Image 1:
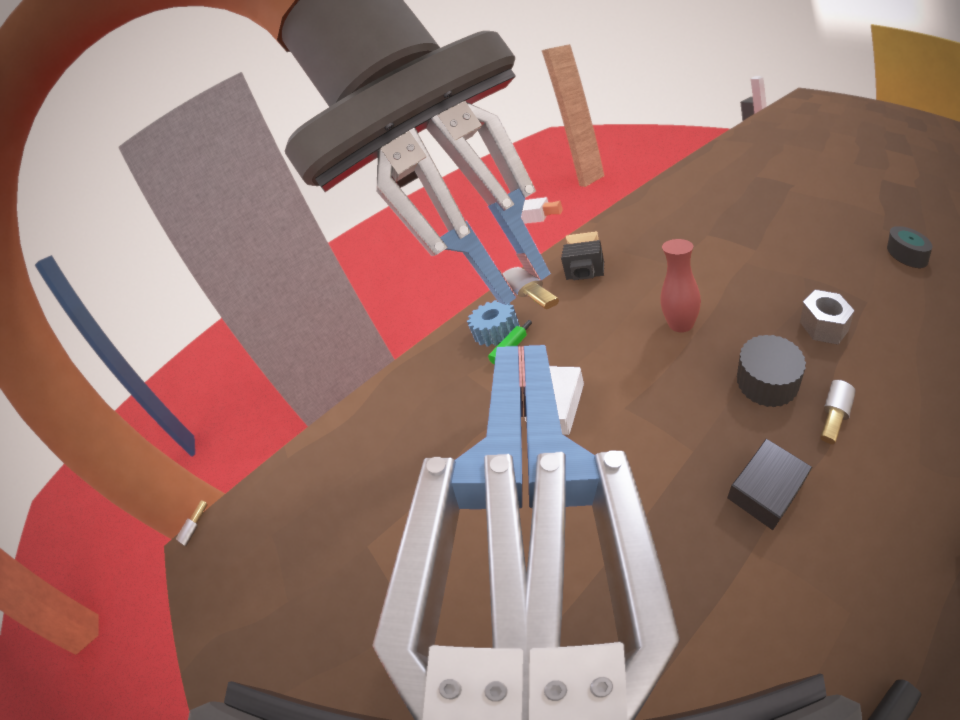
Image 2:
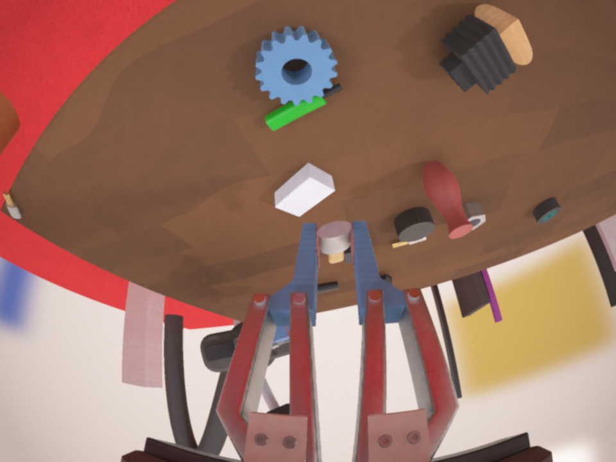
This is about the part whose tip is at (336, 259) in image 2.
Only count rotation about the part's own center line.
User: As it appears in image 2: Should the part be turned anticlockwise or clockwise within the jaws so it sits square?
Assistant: Clockwise
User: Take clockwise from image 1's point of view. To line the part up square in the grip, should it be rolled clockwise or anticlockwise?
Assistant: Anticlockwise
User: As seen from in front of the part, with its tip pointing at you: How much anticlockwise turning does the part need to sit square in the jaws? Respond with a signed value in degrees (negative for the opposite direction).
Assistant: 13
